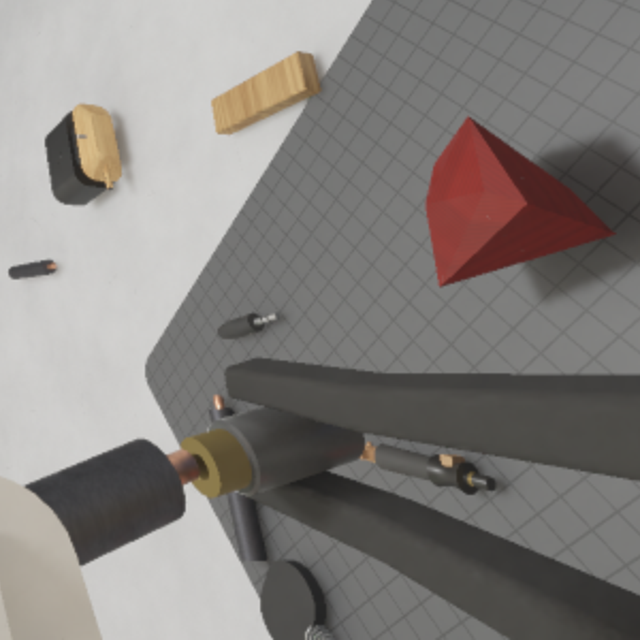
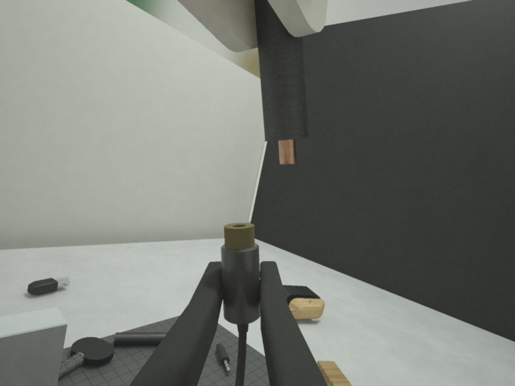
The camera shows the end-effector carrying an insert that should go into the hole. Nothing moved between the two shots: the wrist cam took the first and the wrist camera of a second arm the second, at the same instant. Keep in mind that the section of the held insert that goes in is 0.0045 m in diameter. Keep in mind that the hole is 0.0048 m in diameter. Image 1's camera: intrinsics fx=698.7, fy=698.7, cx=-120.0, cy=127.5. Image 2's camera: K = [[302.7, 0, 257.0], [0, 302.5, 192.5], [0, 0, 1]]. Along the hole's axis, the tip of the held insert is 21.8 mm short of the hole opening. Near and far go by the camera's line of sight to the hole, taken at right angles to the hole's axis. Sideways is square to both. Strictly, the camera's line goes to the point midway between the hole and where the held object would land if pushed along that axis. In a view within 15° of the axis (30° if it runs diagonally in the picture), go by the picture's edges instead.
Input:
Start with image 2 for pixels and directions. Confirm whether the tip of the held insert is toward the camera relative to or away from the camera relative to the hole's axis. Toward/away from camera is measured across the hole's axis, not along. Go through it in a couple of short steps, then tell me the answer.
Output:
Image 2: tip at (288, 163), hole at (239, 225)
Image 1: tip at (188, 464), hole at (199, 467)
Let g be the gap along the axis, d the offset away from image 2's camera, and s the offset to the right in image 2
s ≈ 15.8 mm
In image 2 it looks 15.9 mm out along the axis: 0.98 g + 0.19 d - 0.01 s = 15.9
In image 1 it looks -0.8 mm across the axis (down is positive): -0.47 d - 0.88 s = -0.8
Solving: g = 21.8 mm, d = -27.9 mm
Answer: toward
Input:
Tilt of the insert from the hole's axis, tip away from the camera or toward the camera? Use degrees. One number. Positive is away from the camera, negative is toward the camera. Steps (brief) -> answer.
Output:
If it were straight, the insert would be seen about 90° from end-on
It's seen about 85° from end-on
Its tail end leans 90 - 85 = 5° toward the camera, so its tip points away from the camera
Answer: +5
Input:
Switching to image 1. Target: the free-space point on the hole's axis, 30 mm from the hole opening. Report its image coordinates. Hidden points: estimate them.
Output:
(64, 509)
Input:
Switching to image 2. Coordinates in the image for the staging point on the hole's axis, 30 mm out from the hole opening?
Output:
(235, 142)
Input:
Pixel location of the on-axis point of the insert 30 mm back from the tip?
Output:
(280, 43)
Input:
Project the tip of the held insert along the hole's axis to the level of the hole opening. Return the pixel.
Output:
(290, 243)
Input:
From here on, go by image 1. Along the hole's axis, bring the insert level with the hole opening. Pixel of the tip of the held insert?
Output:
(302, 429)
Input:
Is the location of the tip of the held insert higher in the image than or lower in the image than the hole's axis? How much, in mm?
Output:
higher, 0.9 mm
